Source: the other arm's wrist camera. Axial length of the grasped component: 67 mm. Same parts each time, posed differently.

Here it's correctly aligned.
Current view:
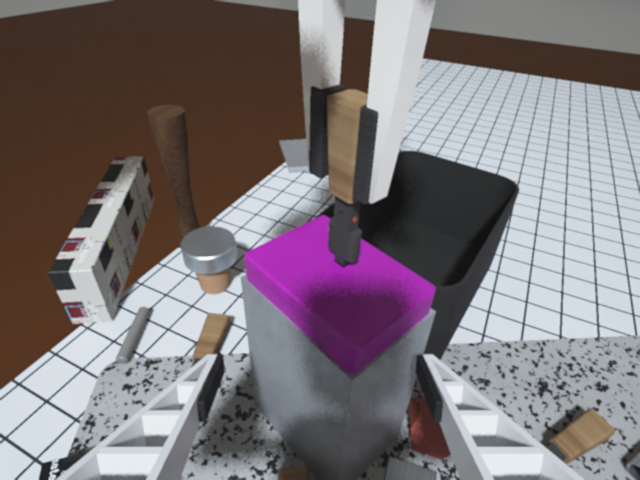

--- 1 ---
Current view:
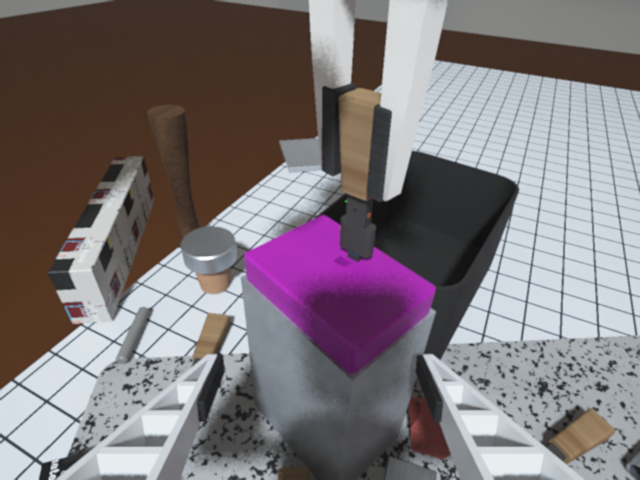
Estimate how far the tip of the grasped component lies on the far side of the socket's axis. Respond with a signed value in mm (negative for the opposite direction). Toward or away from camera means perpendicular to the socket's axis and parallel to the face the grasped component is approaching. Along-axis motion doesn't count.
3

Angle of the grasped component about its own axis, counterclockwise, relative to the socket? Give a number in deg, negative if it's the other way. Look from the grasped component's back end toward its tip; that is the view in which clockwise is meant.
11.4

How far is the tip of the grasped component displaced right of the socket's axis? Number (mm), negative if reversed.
5

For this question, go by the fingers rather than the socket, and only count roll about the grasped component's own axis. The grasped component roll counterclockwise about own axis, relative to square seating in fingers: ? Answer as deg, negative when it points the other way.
11.4

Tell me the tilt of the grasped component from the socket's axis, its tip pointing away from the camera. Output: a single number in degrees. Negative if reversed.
0.8

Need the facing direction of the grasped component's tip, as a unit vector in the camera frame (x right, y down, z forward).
[-0.01, 0.78, 0.62]

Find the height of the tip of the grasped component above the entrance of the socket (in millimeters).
0

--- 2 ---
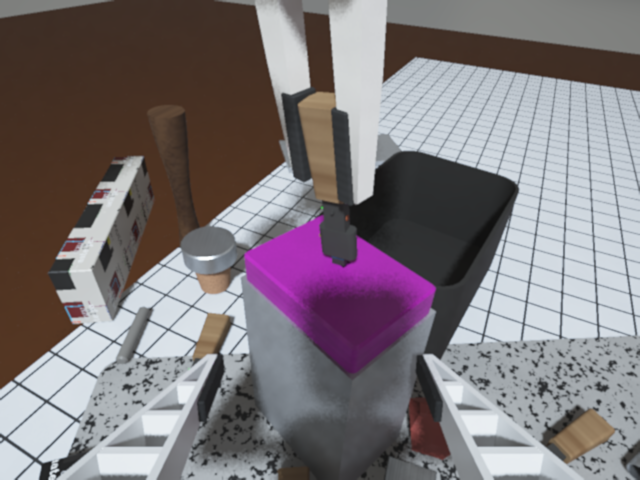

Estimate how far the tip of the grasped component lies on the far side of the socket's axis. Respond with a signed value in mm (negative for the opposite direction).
-1

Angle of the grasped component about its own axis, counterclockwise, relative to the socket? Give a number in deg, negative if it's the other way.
20.6

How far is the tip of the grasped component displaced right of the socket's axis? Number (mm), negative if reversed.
-1

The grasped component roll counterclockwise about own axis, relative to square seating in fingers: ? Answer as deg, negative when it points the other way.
20.6

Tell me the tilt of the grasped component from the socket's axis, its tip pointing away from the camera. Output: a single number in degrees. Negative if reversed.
1.2

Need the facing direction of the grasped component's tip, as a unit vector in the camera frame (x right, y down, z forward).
[0.09, 0.78, 0.62]

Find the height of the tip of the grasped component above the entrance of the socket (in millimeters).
1

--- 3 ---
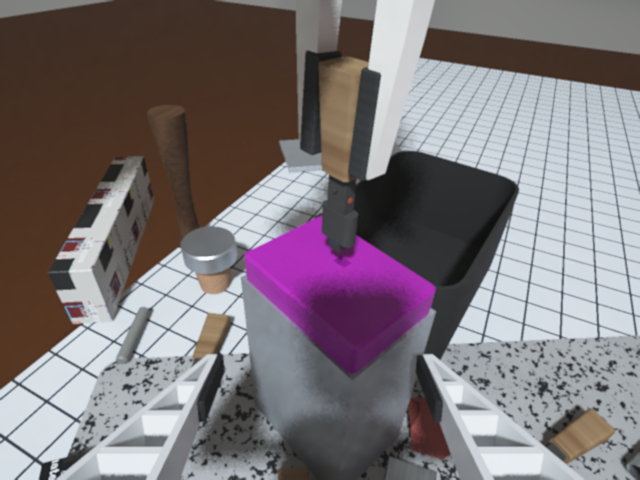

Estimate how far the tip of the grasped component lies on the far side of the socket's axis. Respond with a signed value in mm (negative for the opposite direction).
-5

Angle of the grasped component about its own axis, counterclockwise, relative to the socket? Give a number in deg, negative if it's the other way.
2.1

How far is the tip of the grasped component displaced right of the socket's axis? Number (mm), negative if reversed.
-2

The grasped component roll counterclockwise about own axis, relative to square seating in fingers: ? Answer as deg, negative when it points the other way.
0.6

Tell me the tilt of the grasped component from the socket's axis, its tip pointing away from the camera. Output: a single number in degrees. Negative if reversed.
0.0

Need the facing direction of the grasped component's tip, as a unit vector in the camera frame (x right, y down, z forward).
[-0.03, 0.79, 0.61]

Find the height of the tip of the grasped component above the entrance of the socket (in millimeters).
12

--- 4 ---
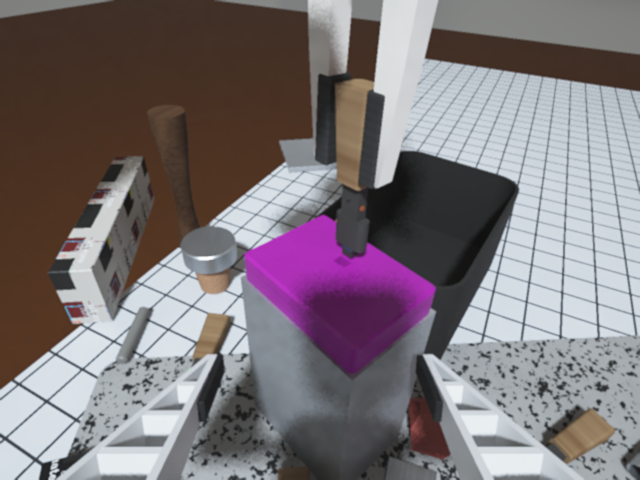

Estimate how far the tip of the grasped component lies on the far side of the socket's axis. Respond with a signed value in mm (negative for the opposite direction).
3

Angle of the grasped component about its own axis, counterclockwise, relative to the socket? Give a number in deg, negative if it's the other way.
0.0

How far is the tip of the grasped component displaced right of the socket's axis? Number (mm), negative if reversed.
3

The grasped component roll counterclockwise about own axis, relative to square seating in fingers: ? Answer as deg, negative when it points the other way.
0.0

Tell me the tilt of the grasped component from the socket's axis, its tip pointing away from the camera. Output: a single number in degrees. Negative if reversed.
-3.8

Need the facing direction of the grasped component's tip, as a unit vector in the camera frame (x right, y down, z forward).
[-0.03, 0.83, 0.56]

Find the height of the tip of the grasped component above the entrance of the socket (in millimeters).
3

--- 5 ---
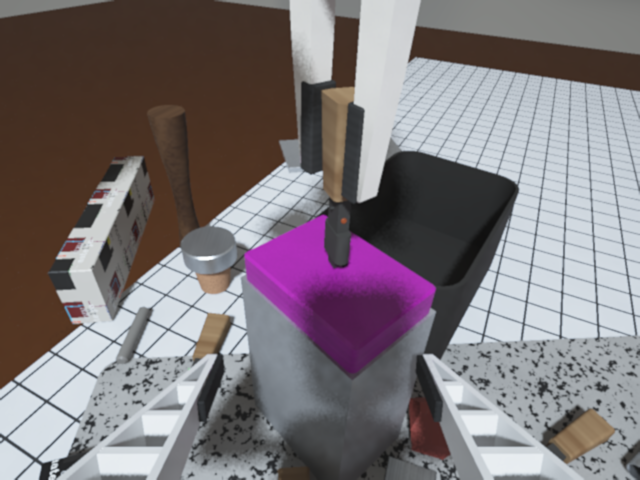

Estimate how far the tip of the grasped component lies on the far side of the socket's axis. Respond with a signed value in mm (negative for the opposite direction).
-3

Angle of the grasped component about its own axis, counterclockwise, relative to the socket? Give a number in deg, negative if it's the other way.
-20.1

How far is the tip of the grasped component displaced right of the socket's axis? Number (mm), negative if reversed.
-3

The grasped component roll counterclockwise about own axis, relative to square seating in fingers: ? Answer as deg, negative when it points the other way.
-15.8

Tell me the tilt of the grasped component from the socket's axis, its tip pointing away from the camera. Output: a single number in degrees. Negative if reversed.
-2.1

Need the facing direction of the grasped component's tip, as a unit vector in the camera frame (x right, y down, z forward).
[-0.04, 0.81, 0.59]

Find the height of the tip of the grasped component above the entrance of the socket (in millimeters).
2

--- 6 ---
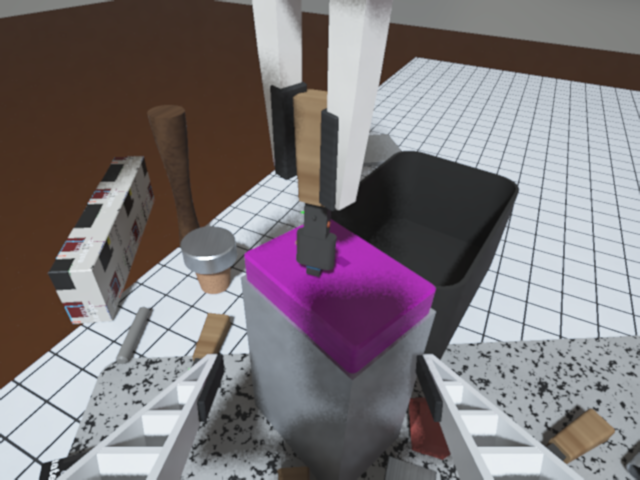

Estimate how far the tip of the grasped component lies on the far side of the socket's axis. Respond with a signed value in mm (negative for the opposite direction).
-10

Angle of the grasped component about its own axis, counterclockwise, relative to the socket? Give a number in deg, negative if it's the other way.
28.0

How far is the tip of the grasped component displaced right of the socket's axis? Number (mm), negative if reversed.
-11

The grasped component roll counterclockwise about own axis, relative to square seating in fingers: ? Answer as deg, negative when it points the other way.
27.8

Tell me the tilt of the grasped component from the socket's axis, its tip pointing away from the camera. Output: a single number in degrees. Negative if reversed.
-4.0

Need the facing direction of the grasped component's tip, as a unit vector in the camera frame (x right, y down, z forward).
[-0.05, 0.83, 0.56]

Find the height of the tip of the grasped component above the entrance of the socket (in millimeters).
3

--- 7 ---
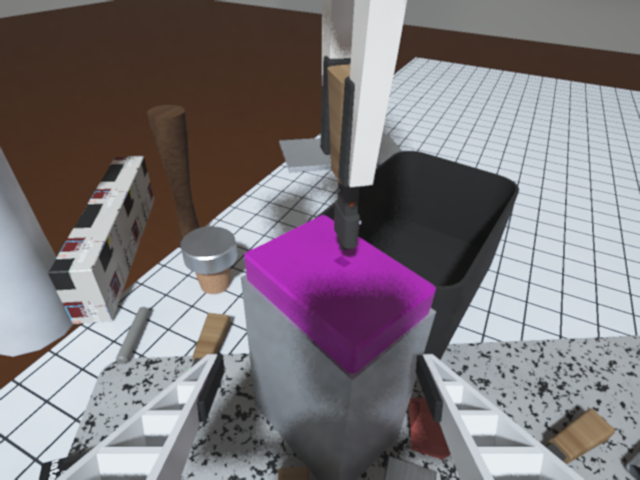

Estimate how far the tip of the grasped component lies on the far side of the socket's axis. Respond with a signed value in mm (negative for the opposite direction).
-1

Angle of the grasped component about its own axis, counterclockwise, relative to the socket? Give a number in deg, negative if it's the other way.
-24.8

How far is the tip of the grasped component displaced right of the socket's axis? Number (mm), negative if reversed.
0

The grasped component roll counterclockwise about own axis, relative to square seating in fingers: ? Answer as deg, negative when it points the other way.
2.6

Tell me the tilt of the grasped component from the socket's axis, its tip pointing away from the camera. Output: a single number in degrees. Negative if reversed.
2.5

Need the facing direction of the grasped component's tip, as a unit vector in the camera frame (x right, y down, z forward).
[-0.01, 0.76, 0.65]

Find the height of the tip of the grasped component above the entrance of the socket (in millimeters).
9
